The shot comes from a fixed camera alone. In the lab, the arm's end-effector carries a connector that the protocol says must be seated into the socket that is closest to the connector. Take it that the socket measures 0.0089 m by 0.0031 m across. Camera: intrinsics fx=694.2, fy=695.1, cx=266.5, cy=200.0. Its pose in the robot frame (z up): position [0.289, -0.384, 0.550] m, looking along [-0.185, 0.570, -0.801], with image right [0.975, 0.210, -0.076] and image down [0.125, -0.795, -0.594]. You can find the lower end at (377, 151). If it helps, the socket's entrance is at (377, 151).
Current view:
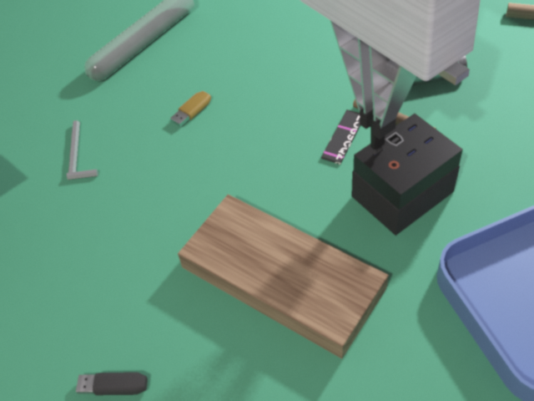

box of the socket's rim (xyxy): [372, 148, 382, 155]
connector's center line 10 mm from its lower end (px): (377, 142)
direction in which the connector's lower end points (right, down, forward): [0.12, 0.63, 0.77]
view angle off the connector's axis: 42.9°
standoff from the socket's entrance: 1.2 mm
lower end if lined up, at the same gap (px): (377, 150)
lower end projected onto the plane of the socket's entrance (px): (377, 152)
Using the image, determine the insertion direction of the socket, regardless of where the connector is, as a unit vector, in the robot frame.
[0.00, 0.00, -1.00]
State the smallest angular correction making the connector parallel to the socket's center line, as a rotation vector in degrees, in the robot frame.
[2, 3, 0]
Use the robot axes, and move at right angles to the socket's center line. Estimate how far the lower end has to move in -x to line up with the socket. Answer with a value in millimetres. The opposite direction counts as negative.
0.0
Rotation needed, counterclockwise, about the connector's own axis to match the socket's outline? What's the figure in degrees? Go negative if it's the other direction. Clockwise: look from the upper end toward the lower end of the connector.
0.1
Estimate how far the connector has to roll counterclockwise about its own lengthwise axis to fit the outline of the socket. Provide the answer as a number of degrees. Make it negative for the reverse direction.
0.1
